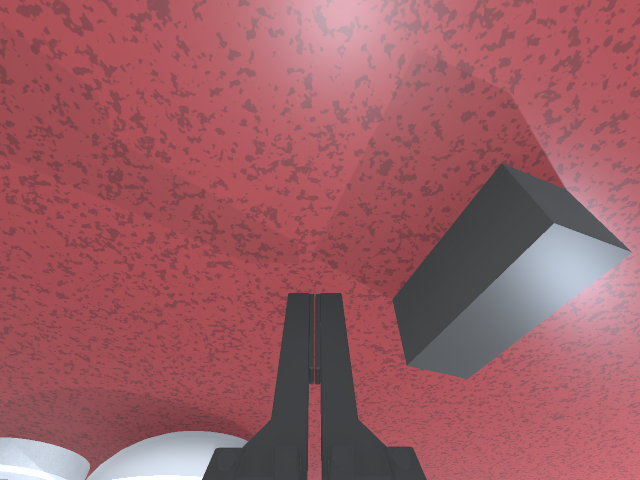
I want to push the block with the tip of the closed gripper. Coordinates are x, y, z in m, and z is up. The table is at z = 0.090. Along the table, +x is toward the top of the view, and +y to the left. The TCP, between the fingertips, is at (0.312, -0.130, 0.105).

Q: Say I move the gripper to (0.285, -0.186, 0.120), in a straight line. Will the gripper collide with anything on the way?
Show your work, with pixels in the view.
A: Path of the gripper's tip: (314, 302) to (453, 372)
Height above the table: 0.015 m to 0.030 m
After 0.028 m, a finger hits the block at (407, 365).
Answer: Yes.

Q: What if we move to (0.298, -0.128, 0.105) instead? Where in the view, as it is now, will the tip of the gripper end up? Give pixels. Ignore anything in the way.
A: (310, 323)

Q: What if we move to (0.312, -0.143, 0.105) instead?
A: (347, 301)
